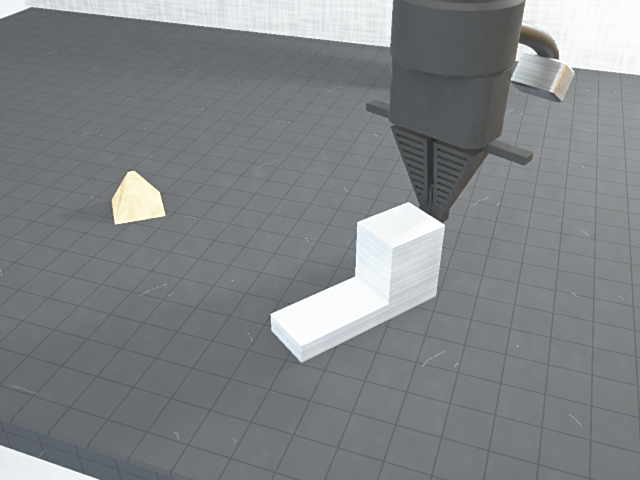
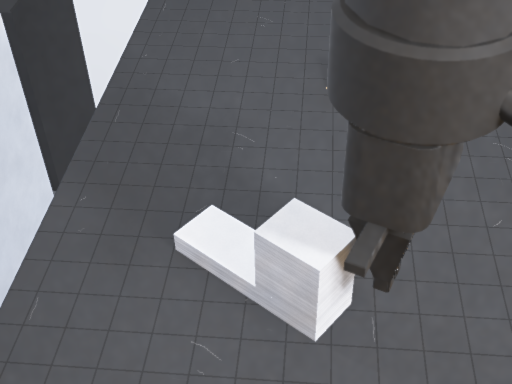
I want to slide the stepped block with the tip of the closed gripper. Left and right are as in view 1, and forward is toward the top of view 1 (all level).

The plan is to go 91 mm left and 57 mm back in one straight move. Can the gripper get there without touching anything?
No.
